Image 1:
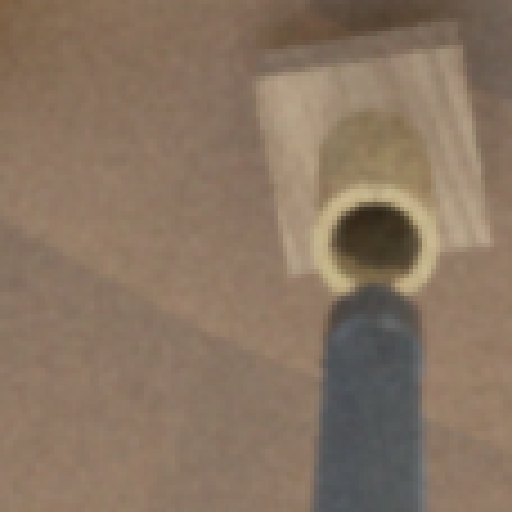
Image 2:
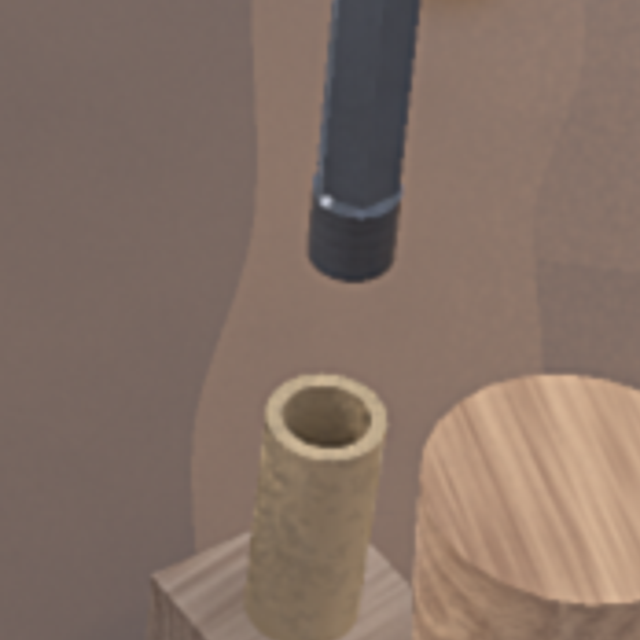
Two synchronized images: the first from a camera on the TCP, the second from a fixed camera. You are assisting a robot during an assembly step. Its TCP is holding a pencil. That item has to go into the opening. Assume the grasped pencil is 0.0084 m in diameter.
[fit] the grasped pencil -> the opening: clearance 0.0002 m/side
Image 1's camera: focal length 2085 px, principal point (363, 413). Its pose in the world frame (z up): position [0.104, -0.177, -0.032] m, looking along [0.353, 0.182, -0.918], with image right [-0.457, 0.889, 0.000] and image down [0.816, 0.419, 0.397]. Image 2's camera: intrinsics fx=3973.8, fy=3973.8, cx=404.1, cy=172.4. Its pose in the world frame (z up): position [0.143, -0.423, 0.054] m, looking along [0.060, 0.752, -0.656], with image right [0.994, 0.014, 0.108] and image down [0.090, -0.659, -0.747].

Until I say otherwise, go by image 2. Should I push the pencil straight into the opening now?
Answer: Yes. It's lined up and straight, so slide it straight in.
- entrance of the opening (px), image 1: (375, 245)
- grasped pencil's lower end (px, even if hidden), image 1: (374, 326)
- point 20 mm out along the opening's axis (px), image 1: (376, 320)
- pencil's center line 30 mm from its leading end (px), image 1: (372, 462)
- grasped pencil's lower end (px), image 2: (350, 259)
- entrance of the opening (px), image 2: (326, 416)
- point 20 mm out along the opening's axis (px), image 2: (346, 267)
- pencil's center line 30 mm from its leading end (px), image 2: (374, 18)
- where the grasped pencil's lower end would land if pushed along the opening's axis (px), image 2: (328, 418)
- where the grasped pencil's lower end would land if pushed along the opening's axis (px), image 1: (373, 246)

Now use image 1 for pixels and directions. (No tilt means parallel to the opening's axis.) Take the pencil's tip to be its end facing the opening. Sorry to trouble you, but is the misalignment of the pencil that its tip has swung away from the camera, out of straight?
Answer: Yes

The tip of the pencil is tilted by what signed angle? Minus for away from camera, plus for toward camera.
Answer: -2°
